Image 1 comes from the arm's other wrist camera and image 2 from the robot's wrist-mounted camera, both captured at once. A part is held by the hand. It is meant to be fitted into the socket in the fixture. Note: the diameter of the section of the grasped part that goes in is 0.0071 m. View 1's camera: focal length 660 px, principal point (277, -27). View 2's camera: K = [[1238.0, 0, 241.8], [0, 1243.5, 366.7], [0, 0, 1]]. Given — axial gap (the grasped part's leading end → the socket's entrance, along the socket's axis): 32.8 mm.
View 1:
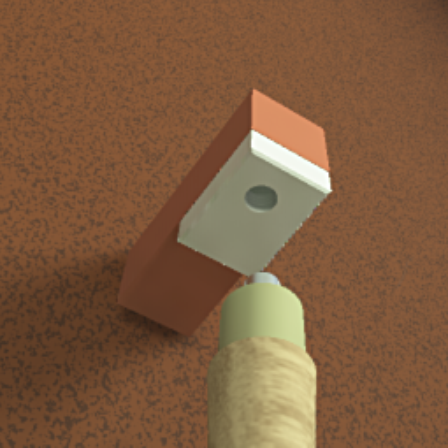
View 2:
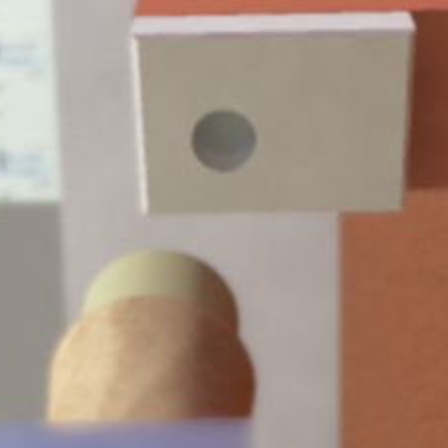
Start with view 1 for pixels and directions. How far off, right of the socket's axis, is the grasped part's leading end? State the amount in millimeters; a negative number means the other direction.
0.2

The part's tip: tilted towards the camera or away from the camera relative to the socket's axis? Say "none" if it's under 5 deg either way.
none

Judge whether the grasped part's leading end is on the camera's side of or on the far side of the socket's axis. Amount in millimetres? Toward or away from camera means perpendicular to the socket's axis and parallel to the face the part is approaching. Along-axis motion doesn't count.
camera's side, 6.7 mm

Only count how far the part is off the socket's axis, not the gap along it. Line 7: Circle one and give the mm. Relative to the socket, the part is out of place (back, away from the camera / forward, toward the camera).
Forward, toward the camera, 6.7 mm
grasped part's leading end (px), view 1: (261, 285)
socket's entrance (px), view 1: (261, 199)
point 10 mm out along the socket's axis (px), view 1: (261, 228)
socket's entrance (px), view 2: (223, 141)
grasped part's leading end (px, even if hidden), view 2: (165, 288)
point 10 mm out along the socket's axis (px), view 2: (222, 171)
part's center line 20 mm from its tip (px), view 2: (153, 392)
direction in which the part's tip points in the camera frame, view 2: [0.00, -0.51, 0.86]
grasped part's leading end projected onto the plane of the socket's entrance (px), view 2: (179, 169)
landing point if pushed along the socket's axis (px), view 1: (262, 176)

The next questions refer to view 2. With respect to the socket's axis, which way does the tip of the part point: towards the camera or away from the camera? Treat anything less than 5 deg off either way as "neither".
neither
